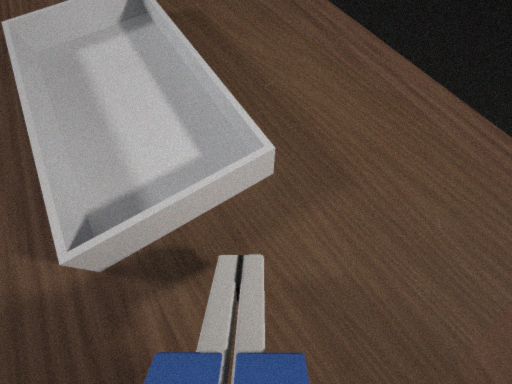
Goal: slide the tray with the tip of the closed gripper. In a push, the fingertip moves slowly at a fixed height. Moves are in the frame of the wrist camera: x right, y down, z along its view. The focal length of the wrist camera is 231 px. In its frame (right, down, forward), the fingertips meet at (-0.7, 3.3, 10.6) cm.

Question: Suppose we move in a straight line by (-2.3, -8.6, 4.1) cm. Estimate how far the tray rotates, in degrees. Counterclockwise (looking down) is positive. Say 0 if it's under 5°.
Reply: 13

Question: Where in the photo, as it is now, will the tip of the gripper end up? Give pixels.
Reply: (210, 108)
